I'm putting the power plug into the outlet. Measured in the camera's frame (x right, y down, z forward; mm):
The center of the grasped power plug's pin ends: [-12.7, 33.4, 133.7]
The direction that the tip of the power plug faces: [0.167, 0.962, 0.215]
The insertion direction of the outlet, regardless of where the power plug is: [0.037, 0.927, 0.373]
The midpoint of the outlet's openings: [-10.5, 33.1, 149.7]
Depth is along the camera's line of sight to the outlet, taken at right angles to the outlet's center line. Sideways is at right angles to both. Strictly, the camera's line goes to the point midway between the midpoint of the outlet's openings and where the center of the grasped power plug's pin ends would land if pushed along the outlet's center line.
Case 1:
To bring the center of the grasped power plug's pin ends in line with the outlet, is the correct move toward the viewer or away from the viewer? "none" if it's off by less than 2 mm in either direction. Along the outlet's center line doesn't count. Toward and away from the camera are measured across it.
Away

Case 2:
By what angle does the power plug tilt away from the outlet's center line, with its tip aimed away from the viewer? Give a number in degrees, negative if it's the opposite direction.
-10.1

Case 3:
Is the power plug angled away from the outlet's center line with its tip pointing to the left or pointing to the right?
Right

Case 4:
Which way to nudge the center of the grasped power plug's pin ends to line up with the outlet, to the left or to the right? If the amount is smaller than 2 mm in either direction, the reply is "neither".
Right
